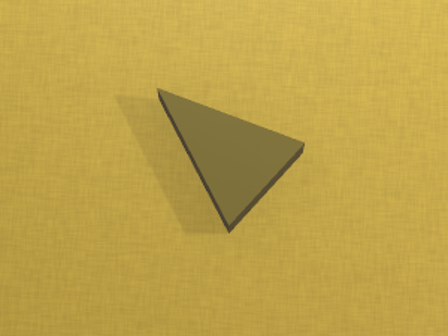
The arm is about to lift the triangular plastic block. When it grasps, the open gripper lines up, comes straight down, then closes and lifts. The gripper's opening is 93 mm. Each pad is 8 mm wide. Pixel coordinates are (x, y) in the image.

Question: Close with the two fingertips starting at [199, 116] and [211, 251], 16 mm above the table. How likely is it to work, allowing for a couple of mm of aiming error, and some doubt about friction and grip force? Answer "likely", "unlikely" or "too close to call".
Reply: unlikely
